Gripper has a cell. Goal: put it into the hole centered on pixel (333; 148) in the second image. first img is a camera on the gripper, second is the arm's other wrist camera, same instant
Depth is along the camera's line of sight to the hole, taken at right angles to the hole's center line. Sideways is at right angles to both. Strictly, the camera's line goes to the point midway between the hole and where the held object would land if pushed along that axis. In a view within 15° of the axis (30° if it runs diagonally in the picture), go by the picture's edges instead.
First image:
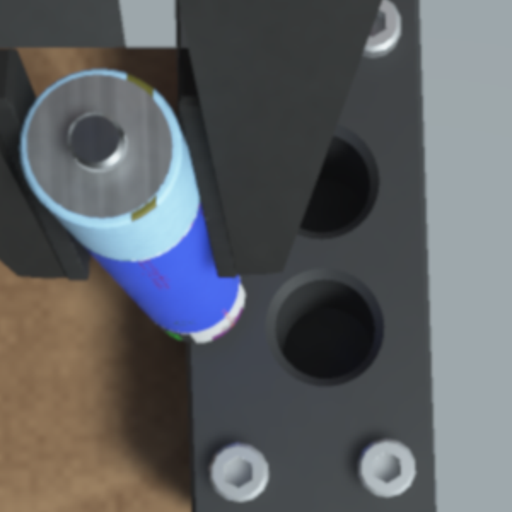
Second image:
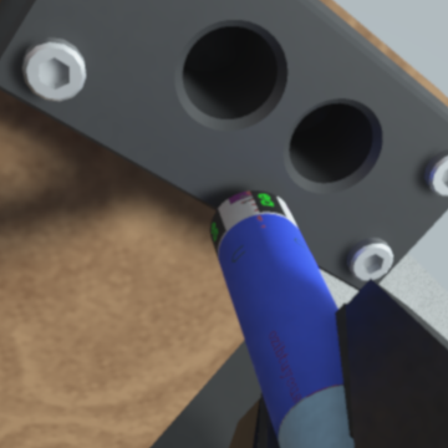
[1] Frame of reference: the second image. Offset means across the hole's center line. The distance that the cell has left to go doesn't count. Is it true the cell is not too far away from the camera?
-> No
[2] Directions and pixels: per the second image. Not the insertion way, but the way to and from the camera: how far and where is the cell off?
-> 2.8 mm too far from the camera
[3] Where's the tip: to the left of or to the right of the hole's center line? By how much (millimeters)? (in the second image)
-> Left, 13.8 mm
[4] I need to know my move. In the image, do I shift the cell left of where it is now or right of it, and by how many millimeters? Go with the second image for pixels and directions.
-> Right of it, 13.8 mm
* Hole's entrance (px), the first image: [325, 327]
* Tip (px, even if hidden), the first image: [195, 294]
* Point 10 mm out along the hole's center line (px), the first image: [323, 308]
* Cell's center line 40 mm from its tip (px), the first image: [113, 167]
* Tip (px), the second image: [250, 225]
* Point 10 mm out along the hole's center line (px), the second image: [360, 187]
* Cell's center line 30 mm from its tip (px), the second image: [318, 388]
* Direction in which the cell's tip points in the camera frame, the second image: [-0.26, -0.59, 0.76]
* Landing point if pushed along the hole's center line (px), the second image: [246, 216]
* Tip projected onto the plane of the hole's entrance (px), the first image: [198, 298]
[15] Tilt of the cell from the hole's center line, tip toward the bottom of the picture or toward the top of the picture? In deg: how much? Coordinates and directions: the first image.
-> 0°
